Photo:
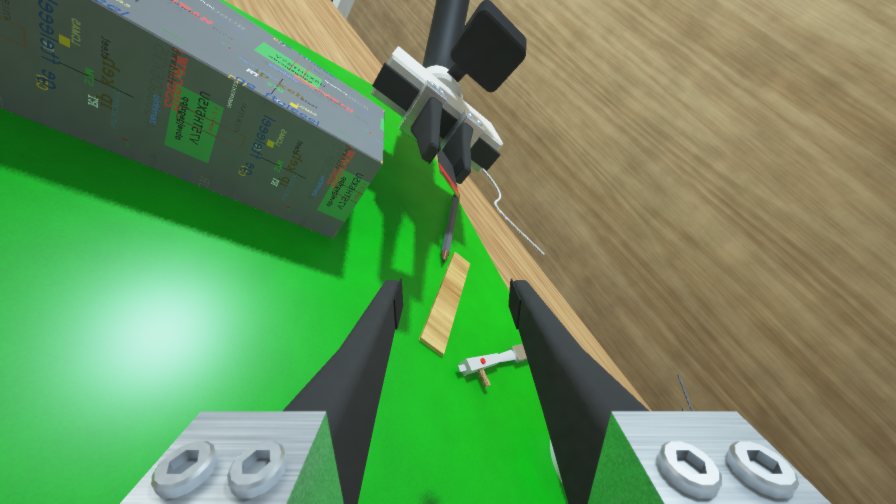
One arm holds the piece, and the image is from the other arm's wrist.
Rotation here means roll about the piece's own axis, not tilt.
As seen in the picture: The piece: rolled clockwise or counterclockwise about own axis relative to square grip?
Clockwise
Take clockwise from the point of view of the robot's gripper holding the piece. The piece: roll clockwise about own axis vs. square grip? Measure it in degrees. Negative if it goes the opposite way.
-20
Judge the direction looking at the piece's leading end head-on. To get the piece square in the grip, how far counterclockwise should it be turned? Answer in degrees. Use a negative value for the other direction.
20
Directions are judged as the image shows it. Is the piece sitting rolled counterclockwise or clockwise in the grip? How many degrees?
Clockwise, 20 deg
